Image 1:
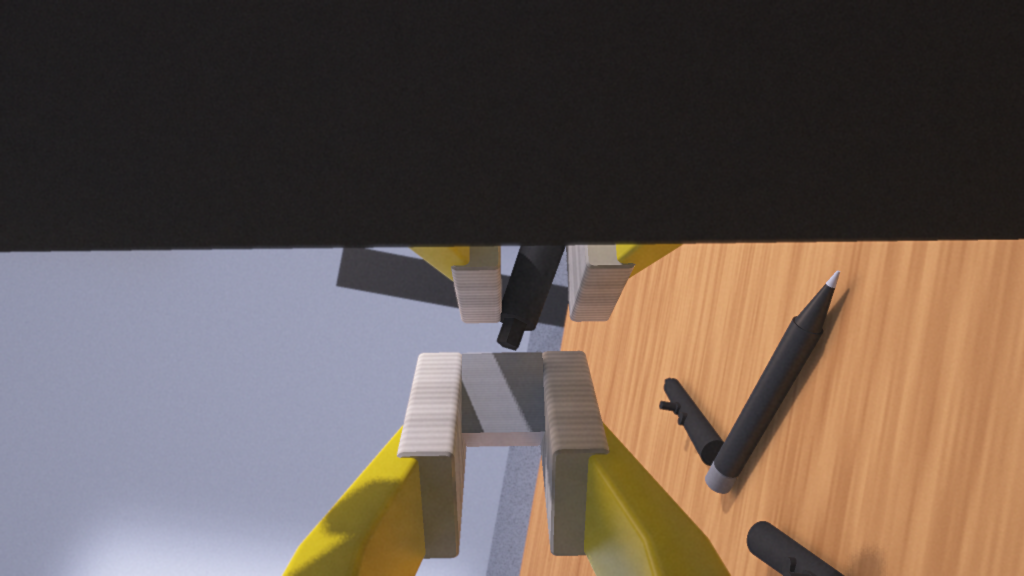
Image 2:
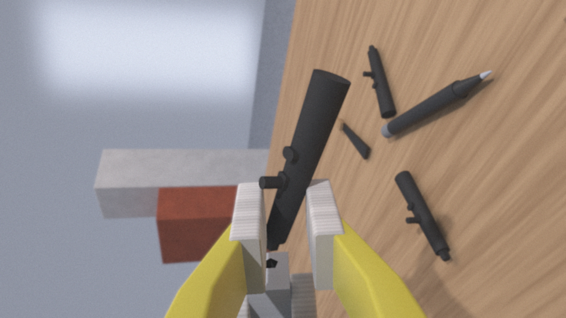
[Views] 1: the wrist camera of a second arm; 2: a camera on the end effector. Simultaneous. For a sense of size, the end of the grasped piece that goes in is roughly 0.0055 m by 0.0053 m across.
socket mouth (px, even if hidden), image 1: (504, 368)
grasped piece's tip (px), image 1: (507, 346)
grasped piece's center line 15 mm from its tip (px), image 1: (528, 288)
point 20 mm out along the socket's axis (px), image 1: (503, 284)
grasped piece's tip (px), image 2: (271, 247)
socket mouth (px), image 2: (270, 263)
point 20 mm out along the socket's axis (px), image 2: (267, 223)
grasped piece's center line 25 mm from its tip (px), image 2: (289, 197)
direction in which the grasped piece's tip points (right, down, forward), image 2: [-0.29, 0.87, 0.41]
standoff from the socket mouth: 6.0 mm
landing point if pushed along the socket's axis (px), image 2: (272, 258)
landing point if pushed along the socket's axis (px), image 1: (508, 371)
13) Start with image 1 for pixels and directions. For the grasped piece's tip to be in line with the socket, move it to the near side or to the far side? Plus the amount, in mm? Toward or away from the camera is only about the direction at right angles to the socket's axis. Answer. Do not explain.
2.8 mm to the near side
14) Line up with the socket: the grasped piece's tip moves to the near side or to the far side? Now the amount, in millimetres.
2.8 mm to the near side
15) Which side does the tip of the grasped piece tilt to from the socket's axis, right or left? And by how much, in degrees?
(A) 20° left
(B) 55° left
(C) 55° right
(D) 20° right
A
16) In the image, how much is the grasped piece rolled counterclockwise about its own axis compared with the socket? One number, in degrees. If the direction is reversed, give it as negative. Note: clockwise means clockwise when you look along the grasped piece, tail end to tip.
28
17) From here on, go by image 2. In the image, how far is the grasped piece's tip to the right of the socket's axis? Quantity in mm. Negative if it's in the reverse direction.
0.9
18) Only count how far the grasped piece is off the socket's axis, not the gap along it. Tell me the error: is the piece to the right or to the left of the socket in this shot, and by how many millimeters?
To the right, 0.9 millimeters
